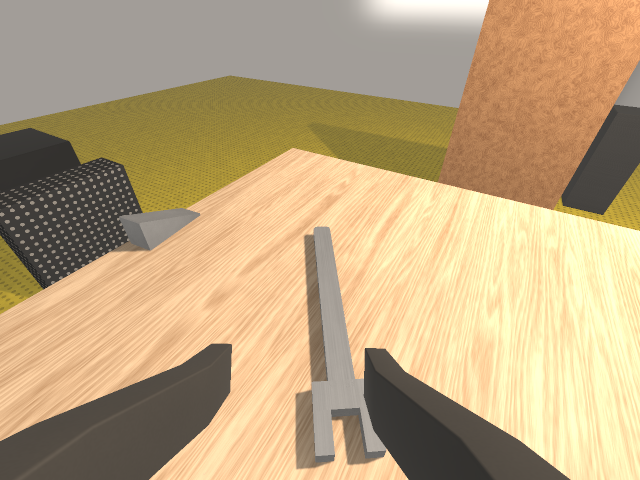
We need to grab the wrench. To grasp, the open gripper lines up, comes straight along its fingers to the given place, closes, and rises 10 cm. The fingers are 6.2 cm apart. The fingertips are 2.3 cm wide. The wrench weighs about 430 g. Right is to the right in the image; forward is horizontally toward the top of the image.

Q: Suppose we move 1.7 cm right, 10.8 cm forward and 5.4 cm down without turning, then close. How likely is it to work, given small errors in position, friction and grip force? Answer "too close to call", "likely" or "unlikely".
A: unlikely
